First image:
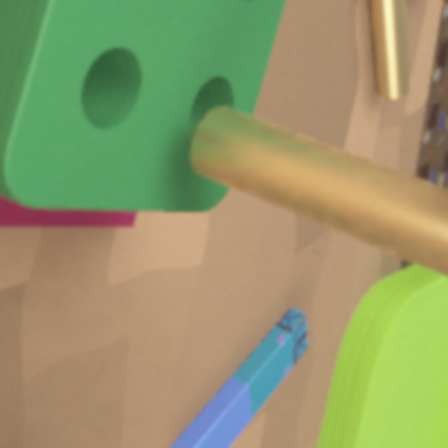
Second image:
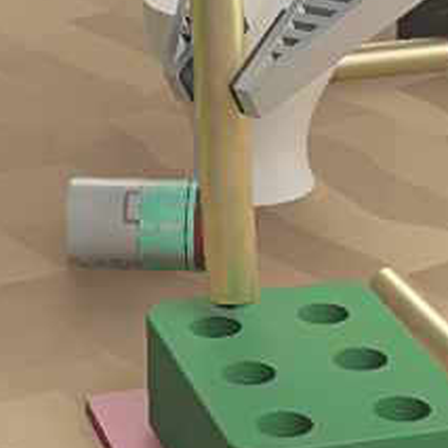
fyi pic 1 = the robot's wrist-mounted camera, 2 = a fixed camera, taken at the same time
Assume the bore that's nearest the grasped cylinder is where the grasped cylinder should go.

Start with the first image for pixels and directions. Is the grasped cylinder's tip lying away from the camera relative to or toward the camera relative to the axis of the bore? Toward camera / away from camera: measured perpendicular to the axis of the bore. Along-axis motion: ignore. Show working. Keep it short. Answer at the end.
The first image: tip at (203, 136), bore at (212, 110)
The second image: tip at (233, 303), bore at (215, 326)
Let g be the gap along the axis, d the offset away from the first image's camera, and s the offset downward in the first image
s ≈ 4.7 mm
In the first image it looks -0.1 mm out along the axis: 0.83 g + 0.56 d - 0.01 s = -0.1
In the second image it looks 4.2 mm across the axis (right is positive): -0.98 d - 0.21 s = 4.2
Solving: g = 3.5 mm, d = -5.3 mm
So: toward

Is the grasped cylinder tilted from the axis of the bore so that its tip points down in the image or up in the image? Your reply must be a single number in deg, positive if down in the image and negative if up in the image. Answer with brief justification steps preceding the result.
Tip at (203, 136)
30 mm back along its center line: (359, 197)
If it were straight, that would be at (359, 187)
The difference has a component of 9.7 px down in the image
At about 6.57 px/mm, that's 9.7 / 6.57 = 1.5 mm
Its tail end leans asin(1.5 / 30) = 3° that way, so its tip points up in the image
So: -3

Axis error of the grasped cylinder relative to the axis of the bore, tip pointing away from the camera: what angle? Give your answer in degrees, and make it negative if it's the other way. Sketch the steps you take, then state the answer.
If it were straight, the grasped cylinder would be seen about 56° from end-on
It's seen about 58° from end-on
Its tail end leans 58 - 56 = 2° away from the camera, so its tip points toward the camera
So: -2
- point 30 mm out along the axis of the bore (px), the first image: (361, 156)
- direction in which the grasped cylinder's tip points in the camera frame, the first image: [-0.87, -0.30, 0.39]
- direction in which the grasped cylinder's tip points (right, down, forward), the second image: [0.10, 0.92, 0.37]
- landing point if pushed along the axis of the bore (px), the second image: (233, 316)
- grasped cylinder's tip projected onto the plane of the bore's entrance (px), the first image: (186, 131)

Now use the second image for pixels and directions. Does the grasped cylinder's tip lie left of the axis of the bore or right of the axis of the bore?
right

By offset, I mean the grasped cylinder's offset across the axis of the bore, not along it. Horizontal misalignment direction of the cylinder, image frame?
right
